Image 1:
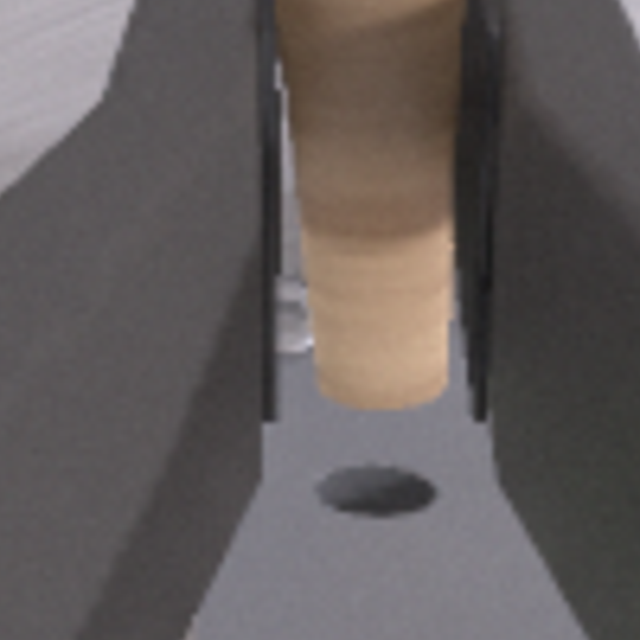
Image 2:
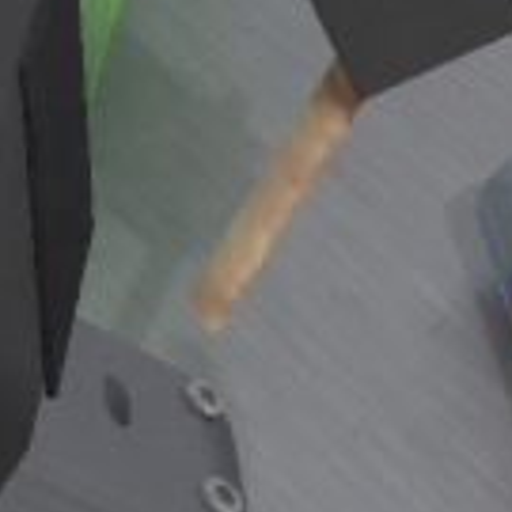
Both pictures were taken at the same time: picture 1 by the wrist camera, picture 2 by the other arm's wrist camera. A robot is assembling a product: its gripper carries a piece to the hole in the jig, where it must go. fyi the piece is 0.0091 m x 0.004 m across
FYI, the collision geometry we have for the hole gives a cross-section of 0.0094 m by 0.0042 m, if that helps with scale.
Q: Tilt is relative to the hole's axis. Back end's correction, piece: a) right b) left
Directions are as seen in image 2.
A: a
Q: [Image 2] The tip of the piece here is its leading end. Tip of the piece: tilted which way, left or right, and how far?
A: 9.9° to the right
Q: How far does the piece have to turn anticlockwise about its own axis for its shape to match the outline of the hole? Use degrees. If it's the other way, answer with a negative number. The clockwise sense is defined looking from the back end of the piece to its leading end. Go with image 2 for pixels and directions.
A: -2.5
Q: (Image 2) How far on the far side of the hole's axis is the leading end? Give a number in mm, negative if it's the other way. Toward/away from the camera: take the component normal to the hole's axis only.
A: 0
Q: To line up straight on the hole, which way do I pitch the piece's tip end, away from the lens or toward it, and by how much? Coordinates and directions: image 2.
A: Toward the lens, 3.9°
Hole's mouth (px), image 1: (375, 489)
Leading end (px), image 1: (382, 382)
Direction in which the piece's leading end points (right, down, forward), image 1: [0.04, 0.45, 0.89]
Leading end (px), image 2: (206, 307)
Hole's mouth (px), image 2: (118, 400)
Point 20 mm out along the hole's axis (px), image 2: (219, 293)
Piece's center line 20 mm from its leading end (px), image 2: (285, 180)
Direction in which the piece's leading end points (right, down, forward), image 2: [-0.50, 0.80, 0.35]
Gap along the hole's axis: 17 mm
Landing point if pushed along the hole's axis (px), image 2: (118, 400)
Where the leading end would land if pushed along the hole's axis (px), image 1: (376, 490)
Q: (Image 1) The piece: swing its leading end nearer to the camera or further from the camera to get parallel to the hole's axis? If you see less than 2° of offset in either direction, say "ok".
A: Nearer
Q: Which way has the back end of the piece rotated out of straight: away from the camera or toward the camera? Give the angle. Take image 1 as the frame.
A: Toward the camera, 10.5°
